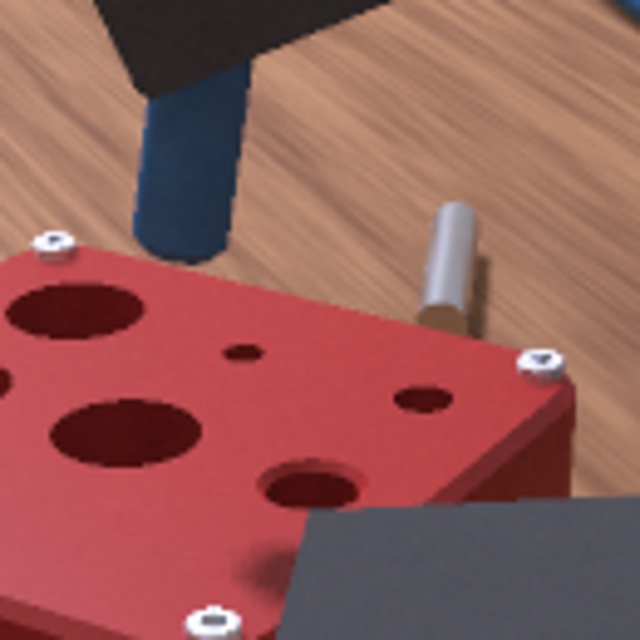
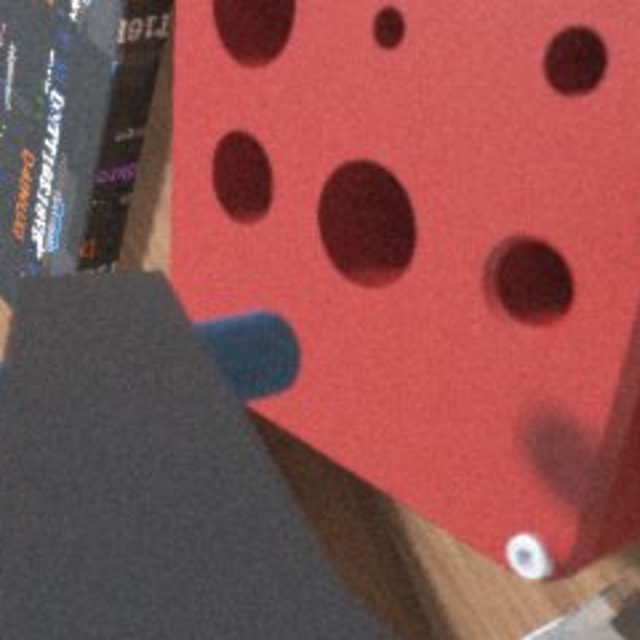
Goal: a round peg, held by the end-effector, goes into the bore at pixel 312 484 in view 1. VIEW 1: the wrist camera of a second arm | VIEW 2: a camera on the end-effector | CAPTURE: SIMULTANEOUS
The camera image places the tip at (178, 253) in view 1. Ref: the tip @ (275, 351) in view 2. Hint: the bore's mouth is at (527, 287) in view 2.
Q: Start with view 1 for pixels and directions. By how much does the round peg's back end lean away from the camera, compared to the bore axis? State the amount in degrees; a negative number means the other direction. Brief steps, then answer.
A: If it were straight, the round peg would be seen about 68° from end-on
It's seen about 73° from end-on
Its back end leans 73 - 68 = 5° further from the camera, so its tip points nearer to the camera
Answer: 5
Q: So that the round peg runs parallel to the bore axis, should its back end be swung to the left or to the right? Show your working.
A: Tip at (178, 253)
10 mm back along its center line: (191, 149)
If it were straight, that would be at (173, 150)
The difference has a component of 17.5 px to the right
At about 10.54 px/mm, that's 17.5 / 10.54 = 1.7 mm
Its back end leans asin(1.7 / 10) = 10° that way, so its tip points to the left
Answer: left
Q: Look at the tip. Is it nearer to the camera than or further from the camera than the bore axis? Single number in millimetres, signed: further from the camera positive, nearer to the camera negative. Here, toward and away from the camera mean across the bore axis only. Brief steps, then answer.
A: View 1: tip at (178, 253), bore at (312, 484)
View 2: tip at (275, 351), bore at (527, 287)
Let g be the gap along the axis, d the offset away from view 1's camera, and s the offset to the right in view 1
s ≈ -12.8 mm
In view 1 it looks 22.2 mm out along the axis: 0.89 g + 0.45 d + 0.01 s = 22.2
In view 2 it looks -2.6 mm across the axis (down is positive): -1.0 d + 0.06 s = -2.6
Solving: g = 24.2 mm, d = 1.8 mm
Answer: 1.8
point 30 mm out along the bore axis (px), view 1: (310, 198)
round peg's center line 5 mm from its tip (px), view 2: (243, 358)
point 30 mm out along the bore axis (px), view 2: (316, 362)
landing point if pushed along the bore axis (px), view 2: (432, 297)
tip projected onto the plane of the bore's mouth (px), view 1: (188, 478)
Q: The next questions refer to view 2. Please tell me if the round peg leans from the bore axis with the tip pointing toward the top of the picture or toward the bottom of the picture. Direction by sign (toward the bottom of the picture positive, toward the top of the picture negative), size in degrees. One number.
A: 4
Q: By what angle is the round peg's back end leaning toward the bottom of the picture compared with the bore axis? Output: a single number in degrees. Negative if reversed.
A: -4
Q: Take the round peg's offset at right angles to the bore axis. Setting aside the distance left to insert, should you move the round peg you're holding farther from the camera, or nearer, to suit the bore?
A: Nearer
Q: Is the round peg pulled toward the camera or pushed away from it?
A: pushed
